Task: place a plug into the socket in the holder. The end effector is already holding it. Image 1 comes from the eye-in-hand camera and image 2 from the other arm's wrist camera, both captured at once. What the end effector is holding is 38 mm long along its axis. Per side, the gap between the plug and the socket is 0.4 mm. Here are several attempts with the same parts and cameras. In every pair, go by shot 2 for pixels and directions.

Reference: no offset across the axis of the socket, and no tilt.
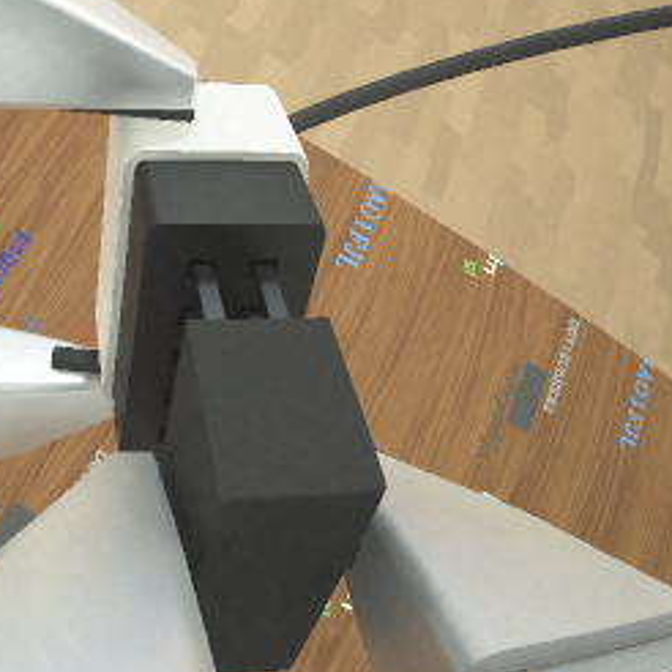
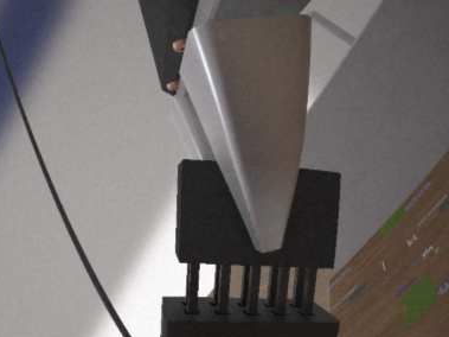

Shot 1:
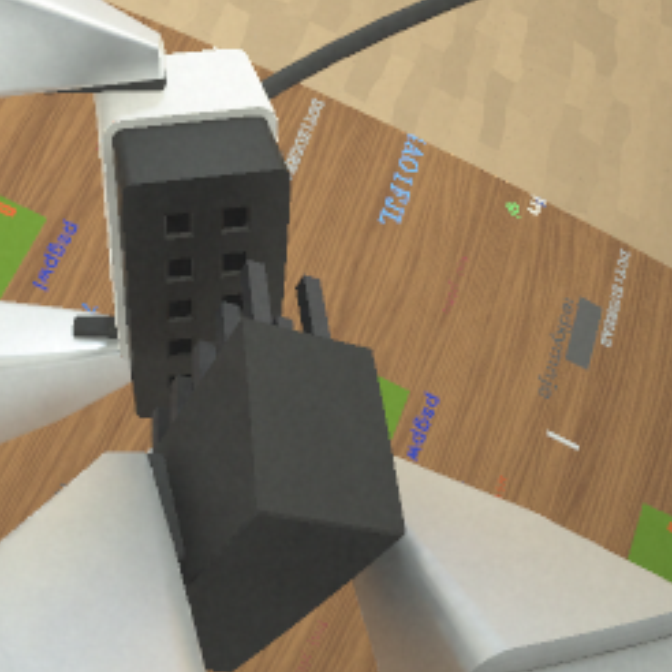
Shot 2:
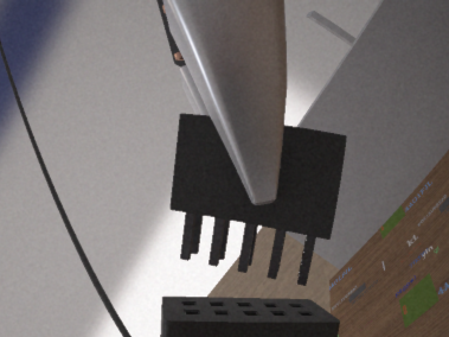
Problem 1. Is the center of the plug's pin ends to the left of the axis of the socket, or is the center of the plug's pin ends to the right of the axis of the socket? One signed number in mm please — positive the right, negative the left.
-1.9

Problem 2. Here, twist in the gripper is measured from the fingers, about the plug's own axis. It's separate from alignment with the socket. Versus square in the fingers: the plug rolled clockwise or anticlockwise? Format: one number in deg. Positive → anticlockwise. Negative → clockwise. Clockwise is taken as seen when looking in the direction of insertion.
-14

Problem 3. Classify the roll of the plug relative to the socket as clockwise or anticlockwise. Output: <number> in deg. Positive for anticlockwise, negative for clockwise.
-22
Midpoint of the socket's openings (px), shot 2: [248, 308]

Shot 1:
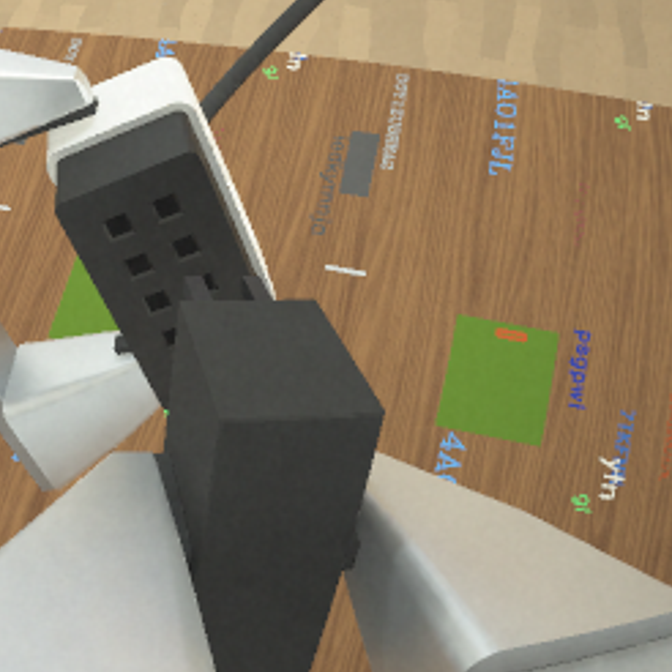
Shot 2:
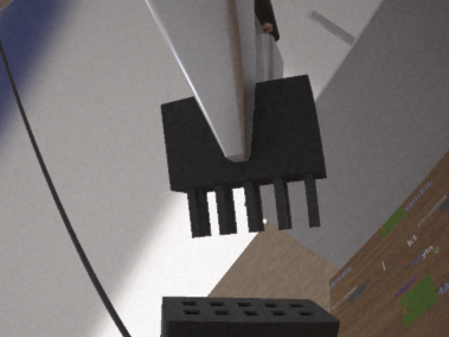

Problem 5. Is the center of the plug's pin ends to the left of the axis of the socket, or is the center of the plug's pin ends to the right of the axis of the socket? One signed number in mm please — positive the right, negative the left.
0.8

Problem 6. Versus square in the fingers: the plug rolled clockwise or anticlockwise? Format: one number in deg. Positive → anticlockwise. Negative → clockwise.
0

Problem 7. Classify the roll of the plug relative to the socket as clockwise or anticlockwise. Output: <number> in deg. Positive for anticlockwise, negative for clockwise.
-27
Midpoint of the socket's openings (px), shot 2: [248, 308]

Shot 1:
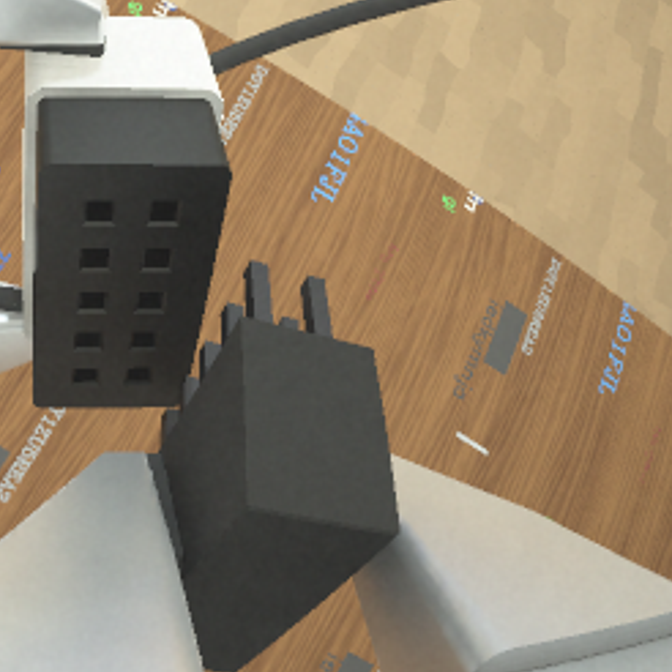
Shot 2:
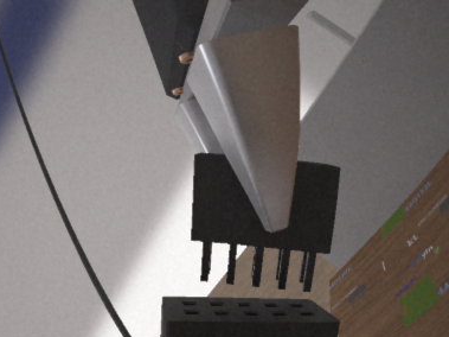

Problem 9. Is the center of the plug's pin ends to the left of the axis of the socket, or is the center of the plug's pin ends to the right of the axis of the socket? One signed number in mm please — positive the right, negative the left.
1.4

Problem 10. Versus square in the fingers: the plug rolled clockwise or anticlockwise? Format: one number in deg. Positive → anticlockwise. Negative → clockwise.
-12

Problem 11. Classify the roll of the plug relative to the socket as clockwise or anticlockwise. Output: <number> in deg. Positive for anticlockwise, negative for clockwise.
-12
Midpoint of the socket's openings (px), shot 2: [248, 308]

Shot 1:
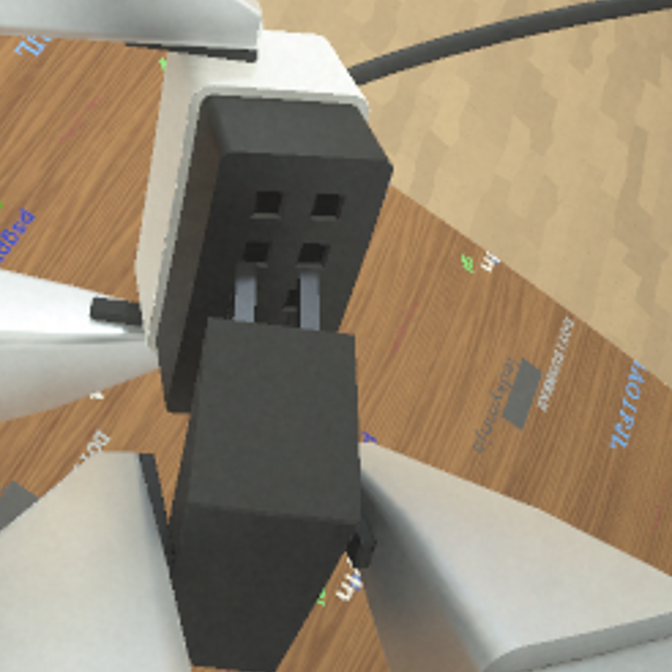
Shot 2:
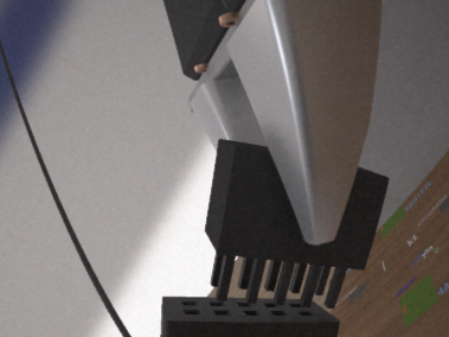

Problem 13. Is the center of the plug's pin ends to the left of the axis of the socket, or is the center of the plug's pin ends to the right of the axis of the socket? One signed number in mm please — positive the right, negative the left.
6.7

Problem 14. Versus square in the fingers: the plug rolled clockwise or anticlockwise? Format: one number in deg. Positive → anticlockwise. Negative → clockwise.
2

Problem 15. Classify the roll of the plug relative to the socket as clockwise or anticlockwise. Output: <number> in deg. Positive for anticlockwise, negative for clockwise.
4
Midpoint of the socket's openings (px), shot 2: [248, 308]

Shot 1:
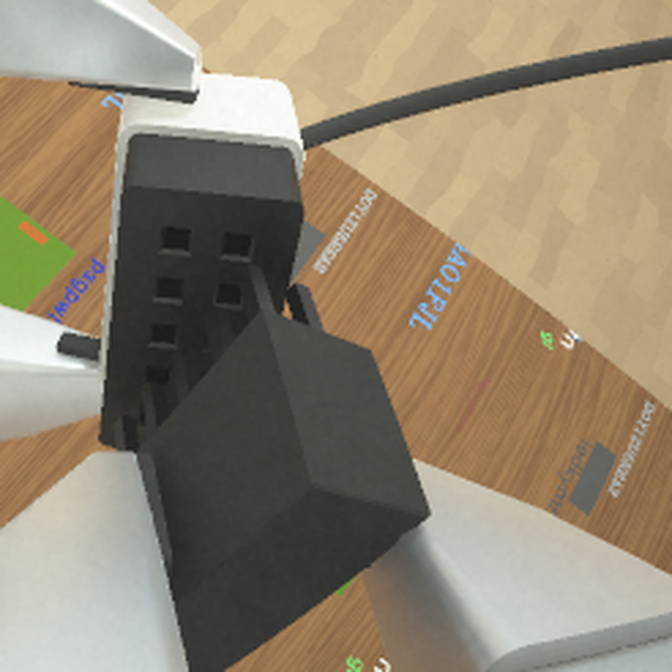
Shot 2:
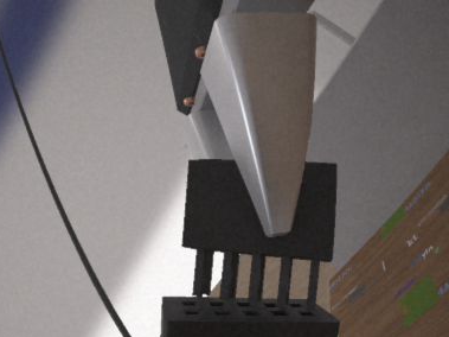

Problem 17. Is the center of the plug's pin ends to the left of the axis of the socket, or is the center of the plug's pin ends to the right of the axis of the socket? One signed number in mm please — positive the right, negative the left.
1.7

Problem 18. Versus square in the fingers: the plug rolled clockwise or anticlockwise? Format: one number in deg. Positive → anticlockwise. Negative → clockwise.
-25

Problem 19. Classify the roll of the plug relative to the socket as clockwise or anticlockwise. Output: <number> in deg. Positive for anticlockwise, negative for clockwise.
-25
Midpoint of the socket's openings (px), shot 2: [248, 308]
